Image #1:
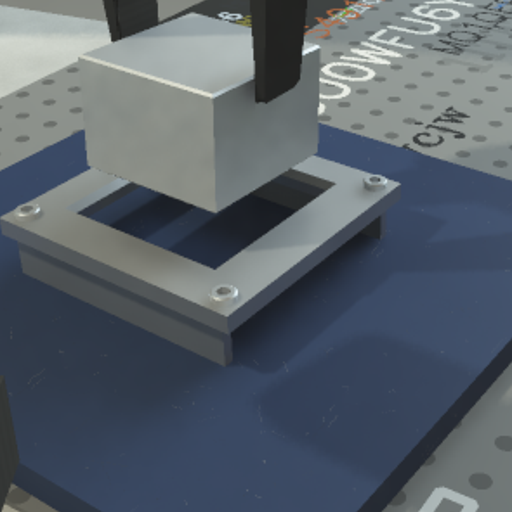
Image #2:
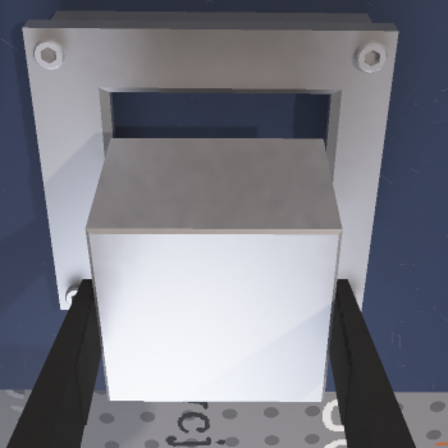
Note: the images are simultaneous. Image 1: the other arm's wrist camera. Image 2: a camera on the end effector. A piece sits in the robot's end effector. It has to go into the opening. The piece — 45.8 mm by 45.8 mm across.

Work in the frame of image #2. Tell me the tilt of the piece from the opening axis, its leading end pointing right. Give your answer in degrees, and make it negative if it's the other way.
0

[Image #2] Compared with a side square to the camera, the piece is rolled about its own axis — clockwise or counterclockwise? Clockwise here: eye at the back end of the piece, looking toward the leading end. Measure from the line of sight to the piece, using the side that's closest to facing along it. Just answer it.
counterclockwise

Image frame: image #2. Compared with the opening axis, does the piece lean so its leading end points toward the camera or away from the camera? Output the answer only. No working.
toward

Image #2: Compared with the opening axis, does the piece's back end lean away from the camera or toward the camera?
away

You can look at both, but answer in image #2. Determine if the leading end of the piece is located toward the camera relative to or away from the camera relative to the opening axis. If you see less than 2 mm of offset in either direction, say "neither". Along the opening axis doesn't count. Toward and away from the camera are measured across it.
neither

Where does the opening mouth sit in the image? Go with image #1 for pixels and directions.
x=203, y=195

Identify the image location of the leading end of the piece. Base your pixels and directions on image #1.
x=204, y=160

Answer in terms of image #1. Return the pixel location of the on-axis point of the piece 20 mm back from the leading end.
x=202, y=94

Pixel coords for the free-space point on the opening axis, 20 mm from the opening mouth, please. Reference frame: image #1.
x=198, y=133

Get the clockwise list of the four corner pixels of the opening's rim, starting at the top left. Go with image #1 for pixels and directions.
x=74, y=207, x=194, y=139, x=327, y=184, x=214, y=263

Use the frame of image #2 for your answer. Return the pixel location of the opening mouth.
x=219, y=191

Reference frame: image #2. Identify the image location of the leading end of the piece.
x=217, y=221

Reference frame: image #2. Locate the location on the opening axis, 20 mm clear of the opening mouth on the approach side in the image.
x=219, y=239

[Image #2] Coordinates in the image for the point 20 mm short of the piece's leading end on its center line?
x=216, y=279

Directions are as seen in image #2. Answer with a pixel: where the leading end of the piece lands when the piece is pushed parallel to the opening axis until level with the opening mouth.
x=218, y=196

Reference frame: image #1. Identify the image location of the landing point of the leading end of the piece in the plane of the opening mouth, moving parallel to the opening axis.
x=207, y=194
